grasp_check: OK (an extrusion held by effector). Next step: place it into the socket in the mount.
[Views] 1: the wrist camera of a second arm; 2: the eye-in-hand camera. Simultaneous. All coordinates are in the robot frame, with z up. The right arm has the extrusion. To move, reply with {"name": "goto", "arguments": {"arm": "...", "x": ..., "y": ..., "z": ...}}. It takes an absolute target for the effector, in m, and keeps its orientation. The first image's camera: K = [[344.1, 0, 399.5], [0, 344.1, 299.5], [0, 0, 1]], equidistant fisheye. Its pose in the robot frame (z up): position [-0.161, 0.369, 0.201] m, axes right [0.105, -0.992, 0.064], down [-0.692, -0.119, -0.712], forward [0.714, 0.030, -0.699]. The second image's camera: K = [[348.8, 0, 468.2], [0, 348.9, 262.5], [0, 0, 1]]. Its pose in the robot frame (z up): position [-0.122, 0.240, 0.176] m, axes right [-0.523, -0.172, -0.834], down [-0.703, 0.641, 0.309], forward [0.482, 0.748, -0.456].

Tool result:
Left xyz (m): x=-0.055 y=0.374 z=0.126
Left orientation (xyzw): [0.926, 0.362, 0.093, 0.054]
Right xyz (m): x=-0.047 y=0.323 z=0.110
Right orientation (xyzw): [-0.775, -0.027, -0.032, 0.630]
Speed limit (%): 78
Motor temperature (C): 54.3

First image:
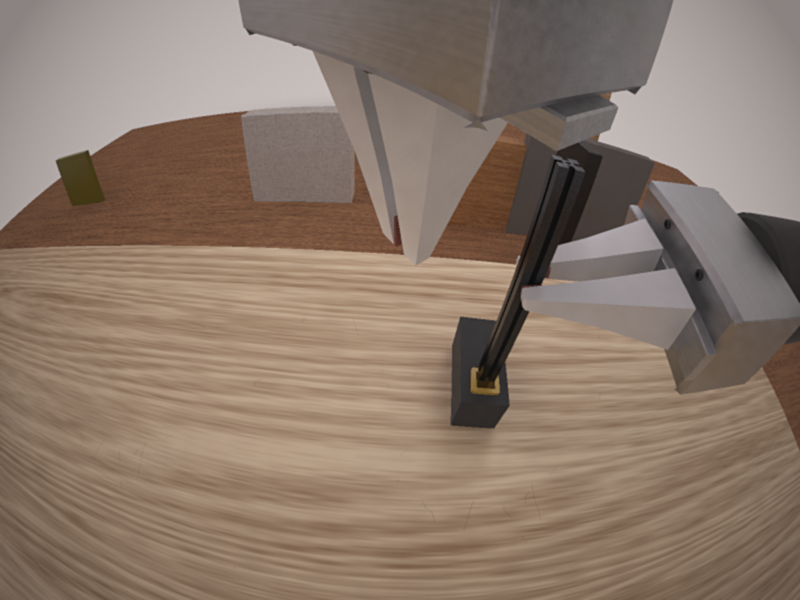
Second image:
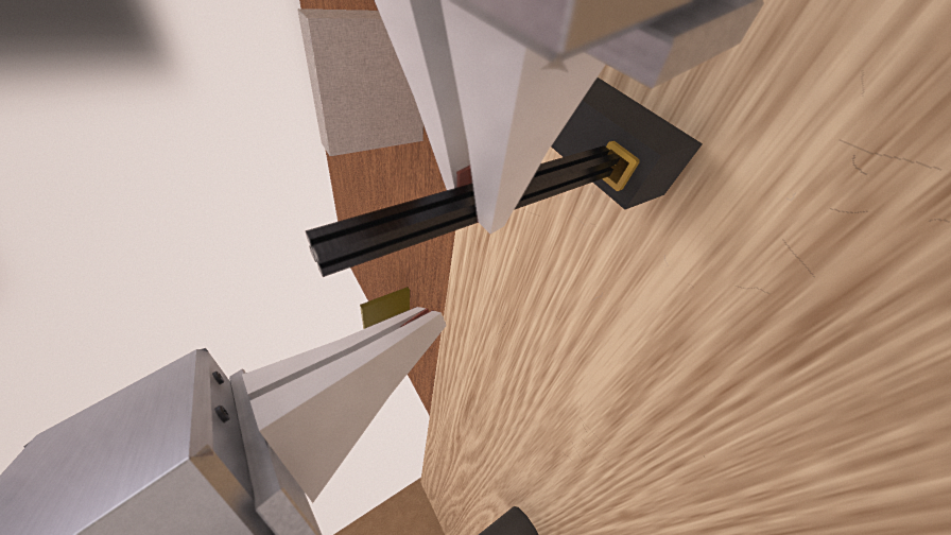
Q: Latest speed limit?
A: 78%
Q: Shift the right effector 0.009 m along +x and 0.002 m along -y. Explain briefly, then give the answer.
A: Now at x=-0.047 y=0.323 z=0.110
Move by x=0.009 y=-0.002 z=0.000
x: -0.047 + 0.009 = -0.038
y: 0.323 - 0.002 = 0.321
z: 0.110 + 0.000 = 0.110
So: {"name": "goto", "arguments": {"arm": "right", "x": -0.038, "y": 0.321, "z": 0.110}}
